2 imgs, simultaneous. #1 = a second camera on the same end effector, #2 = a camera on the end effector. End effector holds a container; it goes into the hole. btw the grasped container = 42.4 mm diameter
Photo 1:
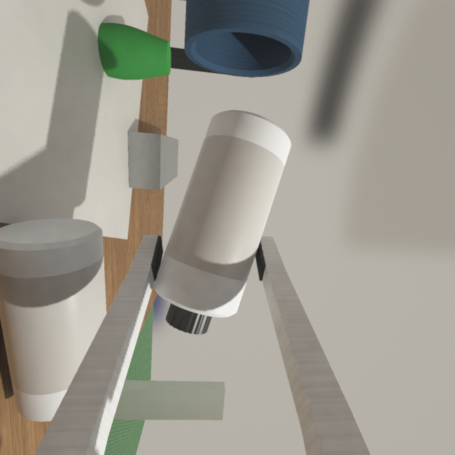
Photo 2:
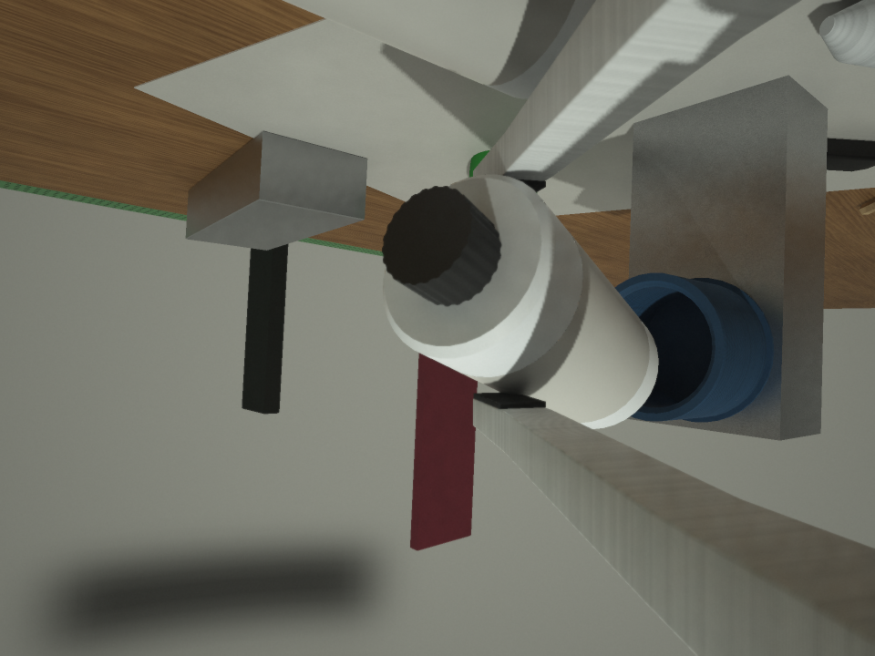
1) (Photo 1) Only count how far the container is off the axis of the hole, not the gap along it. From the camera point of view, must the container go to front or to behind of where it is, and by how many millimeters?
To front, 1 mm
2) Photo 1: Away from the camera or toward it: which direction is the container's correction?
Toward the camera.
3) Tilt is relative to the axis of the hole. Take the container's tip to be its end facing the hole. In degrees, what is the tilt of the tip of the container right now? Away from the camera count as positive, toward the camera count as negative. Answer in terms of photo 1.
+17.8°
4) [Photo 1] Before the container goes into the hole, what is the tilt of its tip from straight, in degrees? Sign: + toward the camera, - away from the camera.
-17.8°
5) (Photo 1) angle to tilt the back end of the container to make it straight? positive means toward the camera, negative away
-17.8°
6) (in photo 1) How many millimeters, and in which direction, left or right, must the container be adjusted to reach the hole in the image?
8 mm, left
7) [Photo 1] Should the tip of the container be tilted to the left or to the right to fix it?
The tip should be tilted to the left.
